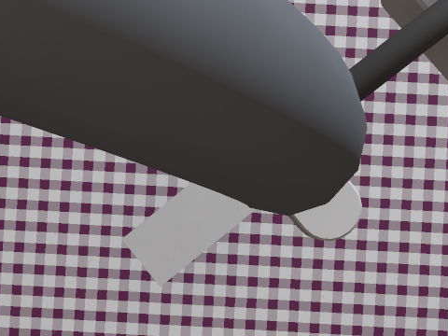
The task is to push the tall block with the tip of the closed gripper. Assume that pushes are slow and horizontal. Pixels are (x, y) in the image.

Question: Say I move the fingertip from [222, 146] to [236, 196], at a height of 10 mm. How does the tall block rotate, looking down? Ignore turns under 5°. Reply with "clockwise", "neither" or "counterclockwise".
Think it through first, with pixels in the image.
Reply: In the image, it goes mostly down.
The center of mass is at [190, 223].
The push's line passes right of the center of mass.
Pushing down, right of the center of mass, turns it clockwise.
Answer: clockwise
